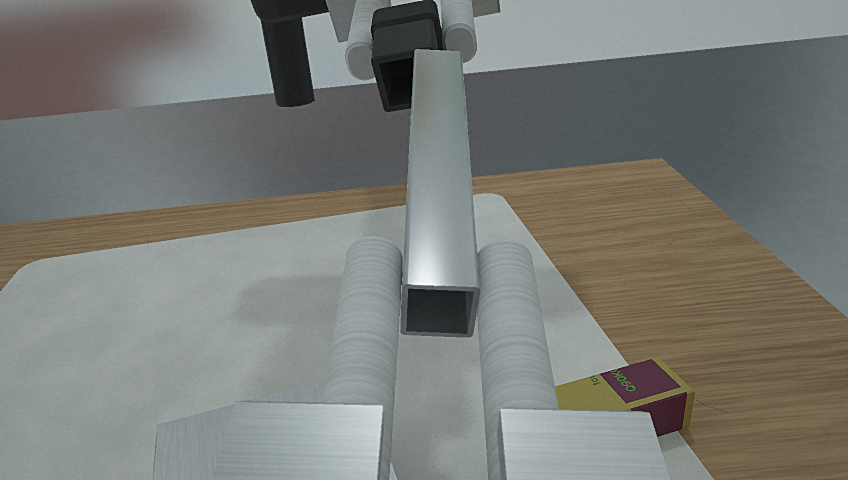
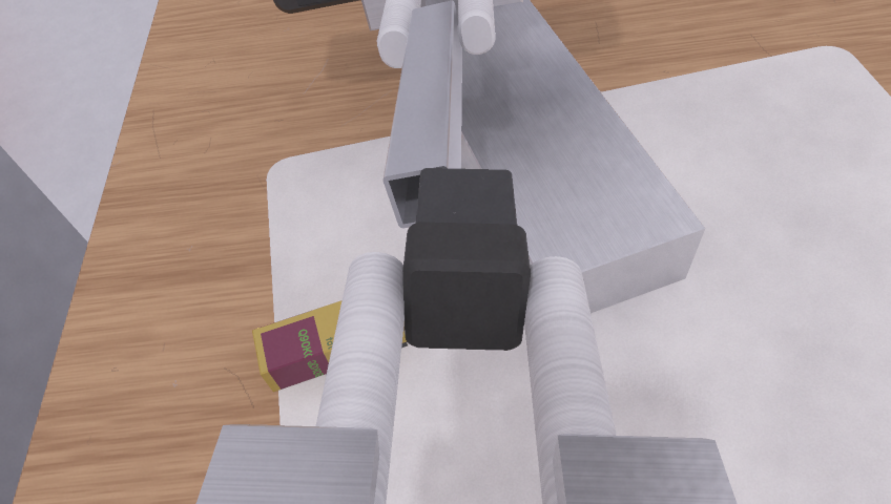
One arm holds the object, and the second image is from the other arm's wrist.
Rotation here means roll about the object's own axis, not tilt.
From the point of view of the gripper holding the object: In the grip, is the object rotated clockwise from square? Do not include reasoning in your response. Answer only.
yes

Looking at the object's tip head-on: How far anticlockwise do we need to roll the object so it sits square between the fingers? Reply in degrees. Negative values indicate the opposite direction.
-2.0
